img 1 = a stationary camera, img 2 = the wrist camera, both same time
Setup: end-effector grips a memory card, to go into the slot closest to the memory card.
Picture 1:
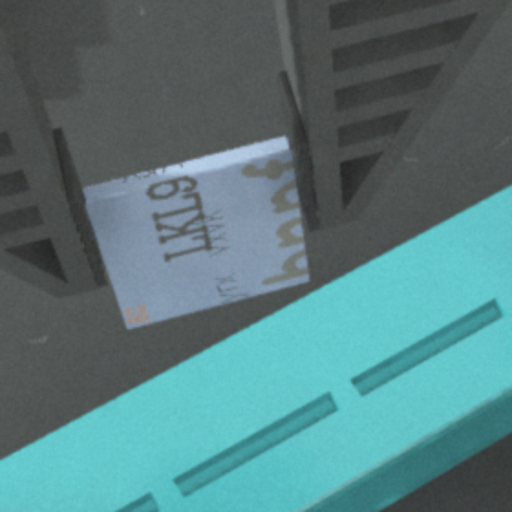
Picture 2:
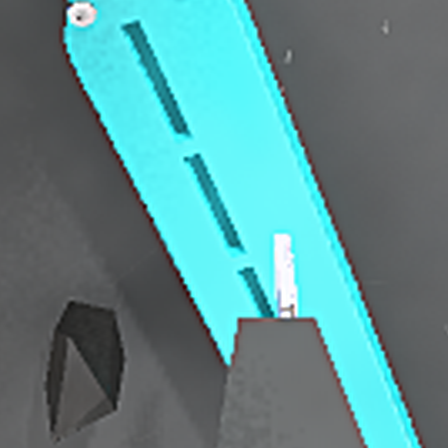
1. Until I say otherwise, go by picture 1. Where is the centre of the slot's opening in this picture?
x=258, y=443
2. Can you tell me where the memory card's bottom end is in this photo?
x=217, y=298
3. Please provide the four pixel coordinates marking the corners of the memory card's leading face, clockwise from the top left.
x=124, y=316, x=305, y=268, x=309, y=281, x=127, y=330
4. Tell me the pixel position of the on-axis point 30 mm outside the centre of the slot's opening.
x=253, y=332
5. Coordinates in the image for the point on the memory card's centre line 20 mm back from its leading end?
x=199, y=221
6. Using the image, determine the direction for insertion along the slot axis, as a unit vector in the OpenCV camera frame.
[-0.02, 0.58, 0.81]
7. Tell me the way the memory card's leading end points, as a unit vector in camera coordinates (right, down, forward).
[0.05, 0.52, 0.85]
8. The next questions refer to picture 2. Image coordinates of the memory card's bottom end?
x=283, y=297
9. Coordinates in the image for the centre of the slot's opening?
x=215, y=207
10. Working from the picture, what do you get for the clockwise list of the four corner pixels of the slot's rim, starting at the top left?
x=182, y=158, x=200, y=152, x=246, y=253, x=230, y=258
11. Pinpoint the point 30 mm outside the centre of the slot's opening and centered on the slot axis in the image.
x=224, y=346
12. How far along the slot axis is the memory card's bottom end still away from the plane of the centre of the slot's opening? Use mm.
23.8 mm
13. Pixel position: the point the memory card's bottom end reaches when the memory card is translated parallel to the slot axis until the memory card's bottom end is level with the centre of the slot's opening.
x=268, y=192
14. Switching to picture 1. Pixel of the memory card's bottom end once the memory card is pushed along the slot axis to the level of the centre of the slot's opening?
x=223, y=388
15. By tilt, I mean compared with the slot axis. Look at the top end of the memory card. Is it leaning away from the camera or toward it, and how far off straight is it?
Toward the camera, 3.6 degrees
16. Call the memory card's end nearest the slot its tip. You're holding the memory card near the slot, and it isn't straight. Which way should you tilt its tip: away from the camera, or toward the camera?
toward
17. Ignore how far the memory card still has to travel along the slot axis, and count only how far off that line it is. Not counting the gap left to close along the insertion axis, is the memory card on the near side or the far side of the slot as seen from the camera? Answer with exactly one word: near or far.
far
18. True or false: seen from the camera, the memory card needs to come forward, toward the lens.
True
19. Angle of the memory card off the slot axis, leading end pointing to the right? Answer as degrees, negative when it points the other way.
4.2
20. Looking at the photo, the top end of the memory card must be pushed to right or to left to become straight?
right
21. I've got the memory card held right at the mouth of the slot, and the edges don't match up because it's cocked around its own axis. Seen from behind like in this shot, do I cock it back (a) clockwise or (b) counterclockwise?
b
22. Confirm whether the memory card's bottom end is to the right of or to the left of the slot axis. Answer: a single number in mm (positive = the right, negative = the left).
-4.3
